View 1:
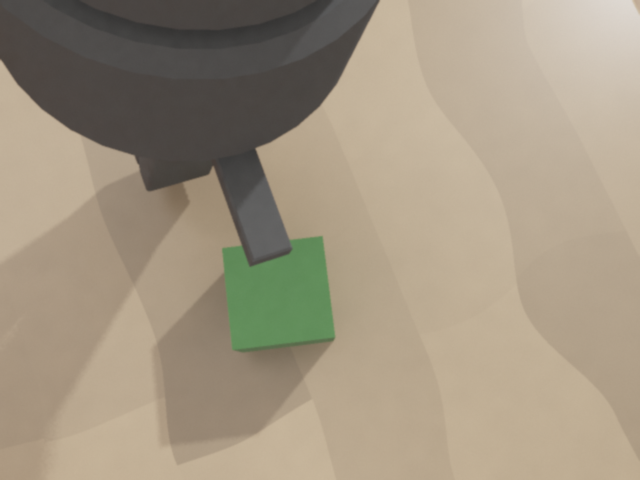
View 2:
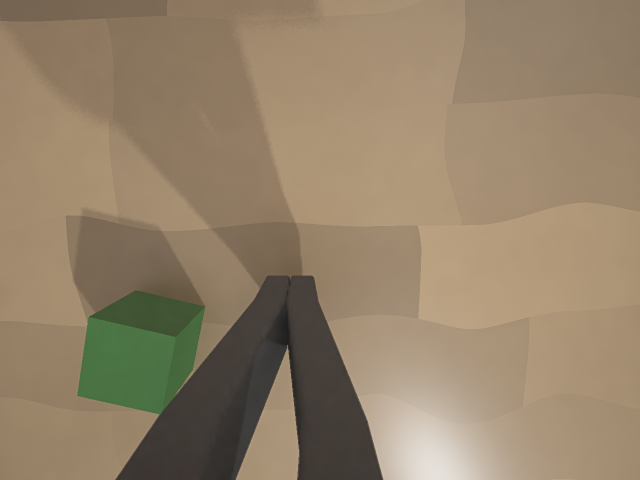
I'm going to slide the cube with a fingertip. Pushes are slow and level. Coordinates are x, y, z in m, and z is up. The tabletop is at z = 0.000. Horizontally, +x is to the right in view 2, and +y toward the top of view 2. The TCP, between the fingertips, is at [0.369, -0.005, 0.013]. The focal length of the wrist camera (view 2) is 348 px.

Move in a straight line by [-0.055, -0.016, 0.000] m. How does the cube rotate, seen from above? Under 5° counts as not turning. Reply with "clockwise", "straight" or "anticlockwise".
anticlockwise

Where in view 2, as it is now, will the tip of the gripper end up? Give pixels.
[161, 336]
